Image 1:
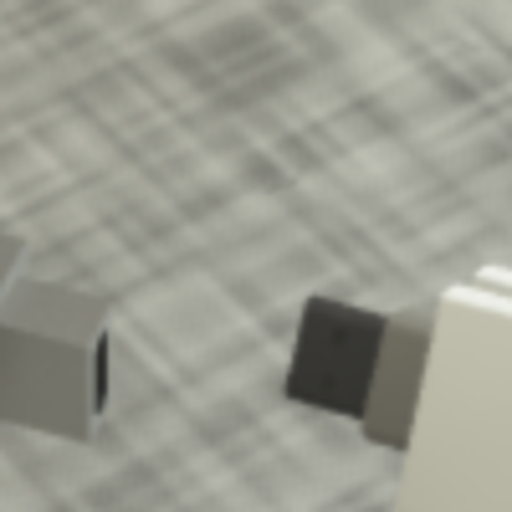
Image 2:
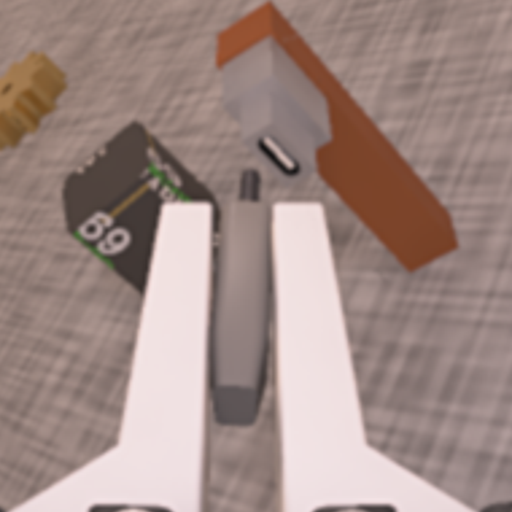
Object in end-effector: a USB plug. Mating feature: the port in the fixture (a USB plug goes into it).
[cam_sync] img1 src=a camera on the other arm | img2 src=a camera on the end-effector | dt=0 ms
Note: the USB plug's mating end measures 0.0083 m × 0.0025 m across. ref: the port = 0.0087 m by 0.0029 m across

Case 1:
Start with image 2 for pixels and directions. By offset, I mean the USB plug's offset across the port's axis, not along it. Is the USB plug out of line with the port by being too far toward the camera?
Yes

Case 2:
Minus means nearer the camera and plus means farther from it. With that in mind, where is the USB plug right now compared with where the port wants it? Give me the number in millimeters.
-7.2 mm

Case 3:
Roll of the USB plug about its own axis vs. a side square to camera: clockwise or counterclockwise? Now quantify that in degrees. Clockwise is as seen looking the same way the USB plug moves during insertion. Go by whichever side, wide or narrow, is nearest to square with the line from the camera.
counterclockwise, 3 degrees

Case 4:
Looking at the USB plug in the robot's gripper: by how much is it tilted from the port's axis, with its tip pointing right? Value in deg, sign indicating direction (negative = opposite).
3

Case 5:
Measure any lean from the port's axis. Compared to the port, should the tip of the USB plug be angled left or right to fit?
Left.

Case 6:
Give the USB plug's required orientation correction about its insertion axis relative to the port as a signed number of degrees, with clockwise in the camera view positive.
-37°

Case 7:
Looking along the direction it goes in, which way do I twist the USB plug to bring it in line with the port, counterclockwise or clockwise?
Twist it 37° counterclockwise.

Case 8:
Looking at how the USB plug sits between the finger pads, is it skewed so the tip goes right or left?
right
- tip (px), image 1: [298, 346]
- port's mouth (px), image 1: [101, 373]
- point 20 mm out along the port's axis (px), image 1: [342, 438]
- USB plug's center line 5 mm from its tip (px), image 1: [359, 363]
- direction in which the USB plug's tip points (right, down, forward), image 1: [-0.94, -0.24, 0.25]
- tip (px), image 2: [250, 192]
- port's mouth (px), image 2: [279, 156]
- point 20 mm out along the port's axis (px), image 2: [284, 254]
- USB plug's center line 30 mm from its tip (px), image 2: [236, 383]
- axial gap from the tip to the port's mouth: 15.8 mm
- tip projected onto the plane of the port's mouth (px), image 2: [249, 117]
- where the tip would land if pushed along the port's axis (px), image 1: [104, 294]
